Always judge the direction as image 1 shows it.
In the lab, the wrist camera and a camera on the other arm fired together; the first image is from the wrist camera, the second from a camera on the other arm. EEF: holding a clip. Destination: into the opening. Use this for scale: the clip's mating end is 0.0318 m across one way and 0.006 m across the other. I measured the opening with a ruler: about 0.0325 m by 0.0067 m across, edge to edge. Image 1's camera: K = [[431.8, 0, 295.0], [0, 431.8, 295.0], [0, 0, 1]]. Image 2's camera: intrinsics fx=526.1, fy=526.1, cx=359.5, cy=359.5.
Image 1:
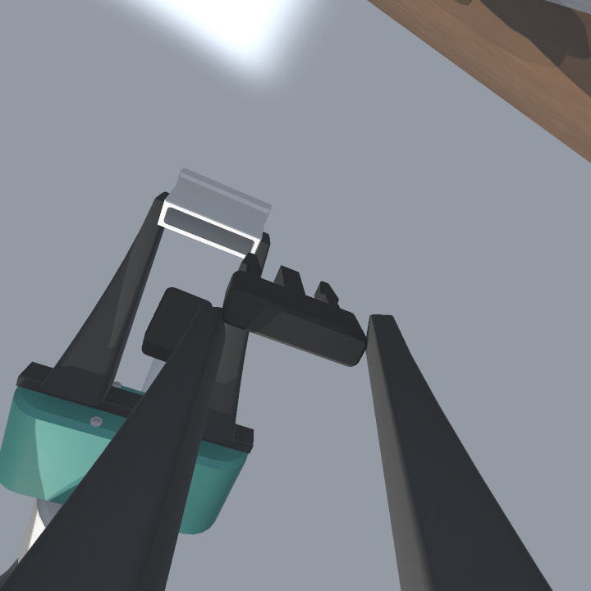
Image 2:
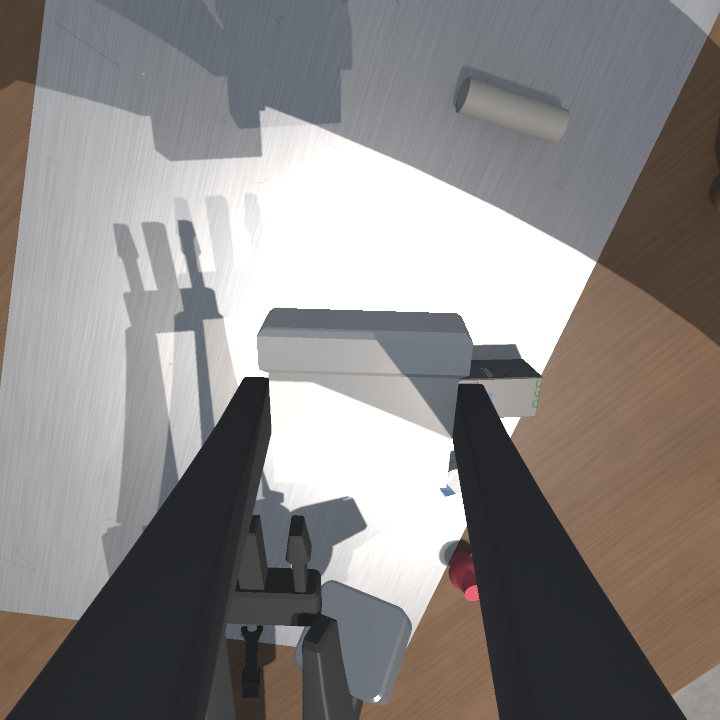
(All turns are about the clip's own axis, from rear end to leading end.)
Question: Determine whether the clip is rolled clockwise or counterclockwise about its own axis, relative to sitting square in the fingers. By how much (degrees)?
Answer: Clockwise, 21 deg
